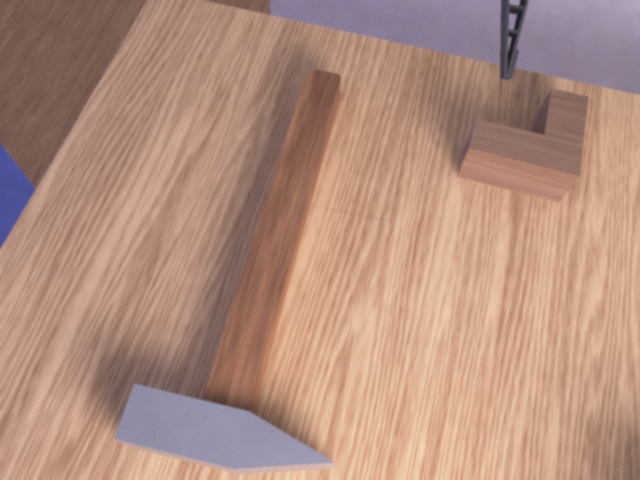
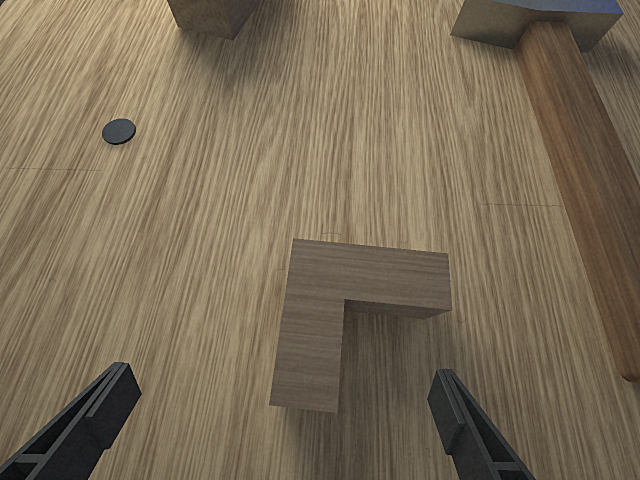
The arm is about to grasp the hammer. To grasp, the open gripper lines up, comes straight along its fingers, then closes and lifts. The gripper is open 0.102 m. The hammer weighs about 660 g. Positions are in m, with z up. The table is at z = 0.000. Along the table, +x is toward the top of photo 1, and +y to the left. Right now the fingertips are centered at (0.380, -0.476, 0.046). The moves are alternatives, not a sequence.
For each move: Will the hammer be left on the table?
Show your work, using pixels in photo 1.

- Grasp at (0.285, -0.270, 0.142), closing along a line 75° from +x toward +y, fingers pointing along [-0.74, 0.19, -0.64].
Open fingertips: (150, 82) and (374, 132)
Their height above the table: 0.142 m
Way in: clear.
Between the pads: nothing. They close 0.149 m to the side of it.
Answer: Yes.

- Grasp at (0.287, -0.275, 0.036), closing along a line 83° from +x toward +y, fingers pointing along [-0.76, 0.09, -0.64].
Open fingertips: (197, 210) and (365, 230)
Their height above the table: 0.036 m
Way in: clear.
Between the pads: nothing. They close 0.011 m to the side of it.
Answer: Yes.
